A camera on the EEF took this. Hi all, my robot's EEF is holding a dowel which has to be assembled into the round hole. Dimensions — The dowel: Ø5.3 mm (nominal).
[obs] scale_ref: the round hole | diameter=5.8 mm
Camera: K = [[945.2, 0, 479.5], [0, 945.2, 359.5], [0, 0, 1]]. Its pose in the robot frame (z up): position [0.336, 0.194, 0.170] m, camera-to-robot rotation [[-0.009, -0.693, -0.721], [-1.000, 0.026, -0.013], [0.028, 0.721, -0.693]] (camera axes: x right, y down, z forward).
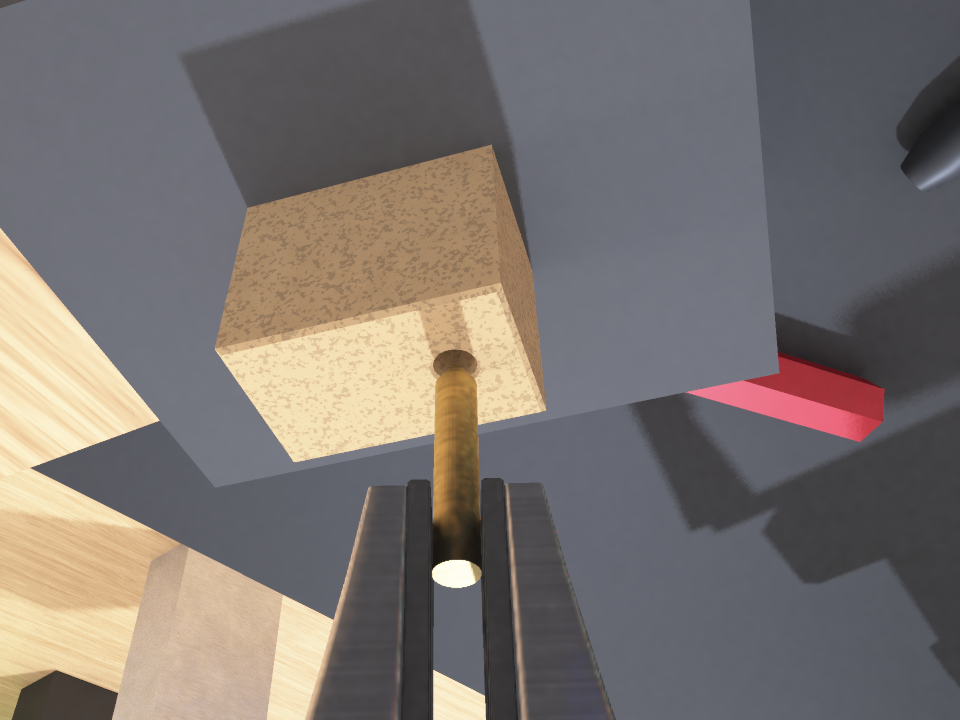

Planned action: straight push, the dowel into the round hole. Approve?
Yes. It's lined up and straight, so slide it straight in.

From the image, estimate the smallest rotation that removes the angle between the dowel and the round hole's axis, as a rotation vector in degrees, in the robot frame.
[0, -2, 0]

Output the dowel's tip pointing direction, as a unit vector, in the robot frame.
[-0.03, -0.01, -1.00]

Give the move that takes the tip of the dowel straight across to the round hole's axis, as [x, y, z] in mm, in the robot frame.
[-0.1, 0.1, 0.0]

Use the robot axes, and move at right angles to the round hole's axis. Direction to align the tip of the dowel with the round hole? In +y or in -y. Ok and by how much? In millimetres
0.1 mm +y

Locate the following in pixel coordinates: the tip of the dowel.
[456, 367]

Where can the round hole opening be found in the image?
[455, 367]

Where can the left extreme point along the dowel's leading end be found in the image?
[450, 367]

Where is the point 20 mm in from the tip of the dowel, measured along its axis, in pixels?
[456, 490]

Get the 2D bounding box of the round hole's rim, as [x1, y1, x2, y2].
[433, 352, 477, 382]

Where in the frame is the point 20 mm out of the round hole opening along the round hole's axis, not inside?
[456, 492]

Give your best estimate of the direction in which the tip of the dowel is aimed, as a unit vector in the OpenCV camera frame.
[-0.02, -0.70, 0.71]

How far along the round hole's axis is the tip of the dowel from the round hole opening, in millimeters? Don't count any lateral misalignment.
0.2 mm

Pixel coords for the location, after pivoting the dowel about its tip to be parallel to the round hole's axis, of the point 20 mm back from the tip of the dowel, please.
[457, 493]

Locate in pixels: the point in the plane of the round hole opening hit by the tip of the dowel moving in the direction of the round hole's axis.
[456, 366]
